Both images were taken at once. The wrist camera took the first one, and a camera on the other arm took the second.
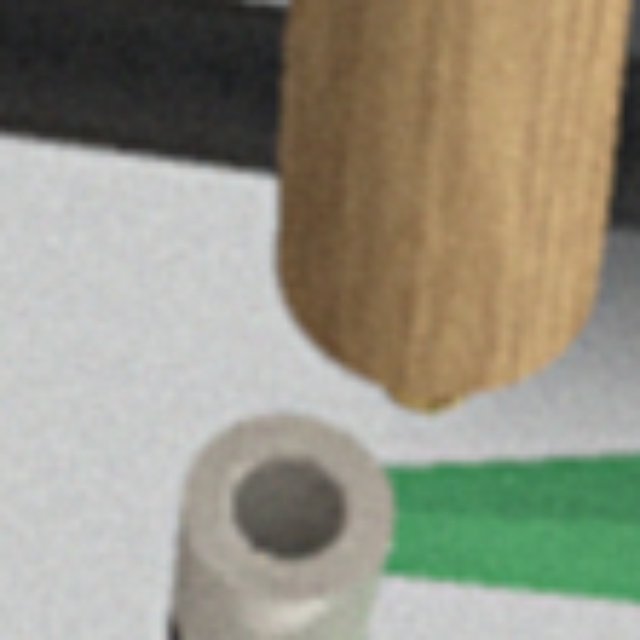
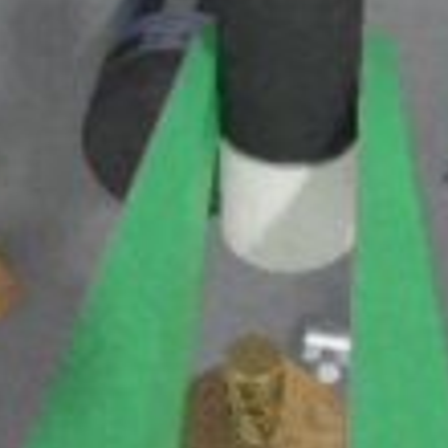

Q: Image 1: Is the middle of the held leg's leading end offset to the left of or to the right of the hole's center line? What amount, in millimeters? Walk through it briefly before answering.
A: Tip at x=426, y=373, hole at x=287, y=505
Gap along the axis ≈ 15.2 mm
Pushed straight in, it lands at x=404, y=471
Its miss has a component of 107.9 px to the right
Scale that way ≈ 12.25 px/mm
Offset = 107.9 / 12.25 = 8.8 mm
=> 8.8 mm right
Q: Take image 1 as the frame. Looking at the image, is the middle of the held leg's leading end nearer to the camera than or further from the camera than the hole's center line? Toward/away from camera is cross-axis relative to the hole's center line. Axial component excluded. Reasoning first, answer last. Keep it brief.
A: Image 1: tip at x=426, y=373, hole at x=287, y=505
Image 2: tip at x=253, y=356, hole at x=289, y=226
Let g be the gap along the axis, d the offset away from image 1's camera, and s the offset to the right in image 1
s ≈ 8.8 mm
In image 1 it looks 11.7 mm out along the axis: 0.49 g + 0.87 d - 0.03 s = 11.7
In image 2 it looks 17.3 mm out along the axis: 0.75 g + 0.02 d + 0.66 s = 17.3
Solving: g = 15.2 mm, d = 5.2 mm
=> further
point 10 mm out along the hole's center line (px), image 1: x=298, y=442
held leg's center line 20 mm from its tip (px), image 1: x=439, y=222
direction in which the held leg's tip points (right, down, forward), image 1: [-0.02, 0.66, 0.75]
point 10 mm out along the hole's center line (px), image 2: x=290, y=281
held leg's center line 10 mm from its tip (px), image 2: x=255, y=401
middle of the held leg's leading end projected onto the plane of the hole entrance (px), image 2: x=249, y=273
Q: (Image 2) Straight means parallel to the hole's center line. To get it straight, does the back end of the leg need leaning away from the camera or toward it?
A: Toward the camera
